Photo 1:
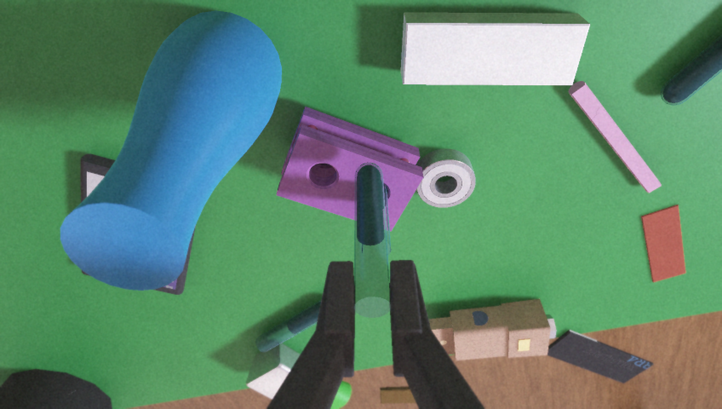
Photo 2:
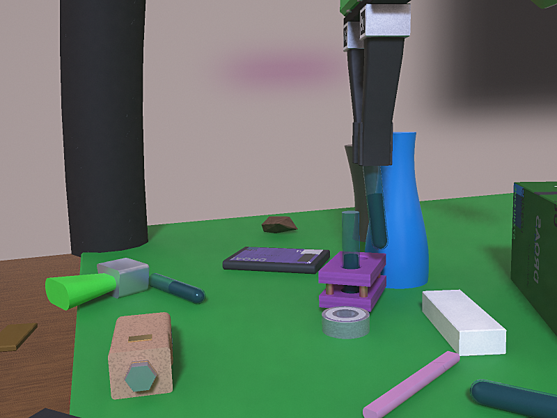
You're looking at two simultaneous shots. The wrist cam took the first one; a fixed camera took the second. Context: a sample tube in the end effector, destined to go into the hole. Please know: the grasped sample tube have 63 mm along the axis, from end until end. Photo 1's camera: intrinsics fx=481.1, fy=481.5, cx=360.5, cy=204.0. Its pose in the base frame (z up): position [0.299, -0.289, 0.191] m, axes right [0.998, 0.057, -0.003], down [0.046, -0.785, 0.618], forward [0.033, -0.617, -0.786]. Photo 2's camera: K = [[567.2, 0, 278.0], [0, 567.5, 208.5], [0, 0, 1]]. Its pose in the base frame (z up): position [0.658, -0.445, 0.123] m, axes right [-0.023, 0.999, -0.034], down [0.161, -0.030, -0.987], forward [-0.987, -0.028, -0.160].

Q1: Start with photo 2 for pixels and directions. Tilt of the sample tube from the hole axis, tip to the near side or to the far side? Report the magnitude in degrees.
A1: far side, 2°
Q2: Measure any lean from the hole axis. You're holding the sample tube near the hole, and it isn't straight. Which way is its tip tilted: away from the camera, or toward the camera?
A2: away
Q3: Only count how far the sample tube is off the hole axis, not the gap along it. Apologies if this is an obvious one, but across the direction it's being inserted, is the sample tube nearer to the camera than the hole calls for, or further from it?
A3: nearer
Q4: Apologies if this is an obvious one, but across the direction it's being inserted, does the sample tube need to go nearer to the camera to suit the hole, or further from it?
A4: further
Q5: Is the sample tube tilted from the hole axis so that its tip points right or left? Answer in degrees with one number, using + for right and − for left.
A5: 6
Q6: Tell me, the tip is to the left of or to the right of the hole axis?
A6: right
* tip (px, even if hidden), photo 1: (368, 167)
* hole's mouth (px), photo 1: (322, 176)
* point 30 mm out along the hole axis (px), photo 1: (317, 223)
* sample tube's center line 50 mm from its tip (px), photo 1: (371, 272)
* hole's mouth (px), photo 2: (359, 257)
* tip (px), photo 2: (380, 249)
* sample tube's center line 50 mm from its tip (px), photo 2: (372, 171)
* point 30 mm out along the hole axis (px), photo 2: (358, 213)
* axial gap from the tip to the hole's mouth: 9.5 mm
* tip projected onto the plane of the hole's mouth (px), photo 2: (380, 264)
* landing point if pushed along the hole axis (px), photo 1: (368, 154)
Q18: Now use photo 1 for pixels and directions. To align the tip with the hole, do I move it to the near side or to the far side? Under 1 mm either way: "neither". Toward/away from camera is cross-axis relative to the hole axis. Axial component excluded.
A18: far side
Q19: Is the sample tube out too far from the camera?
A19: No
